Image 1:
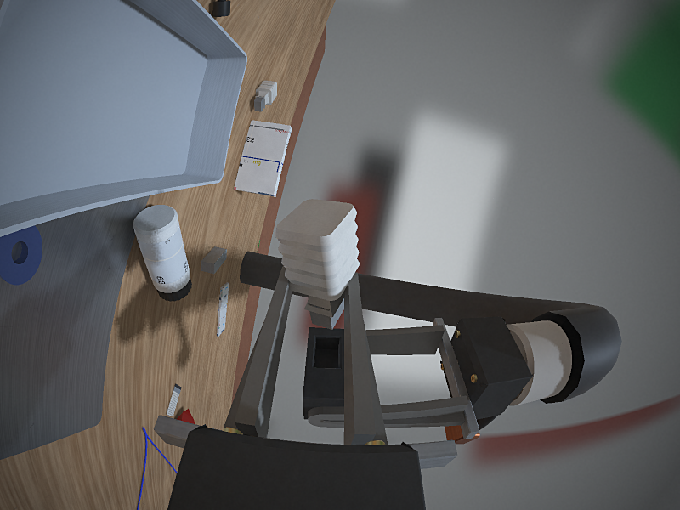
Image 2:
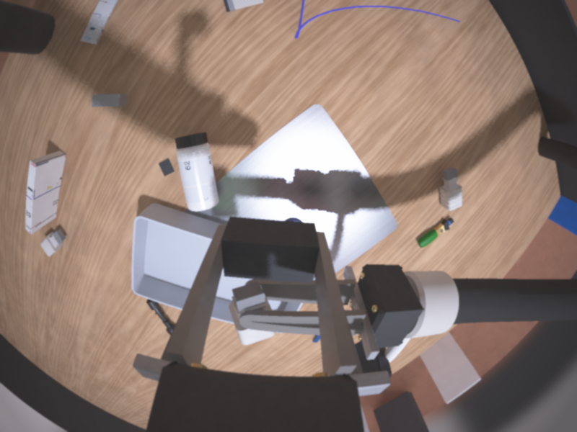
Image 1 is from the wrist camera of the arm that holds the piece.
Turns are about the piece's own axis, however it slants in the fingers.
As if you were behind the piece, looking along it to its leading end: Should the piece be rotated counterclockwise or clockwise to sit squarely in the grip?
counterclockwise

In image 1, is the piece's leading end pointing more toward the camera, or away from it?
away
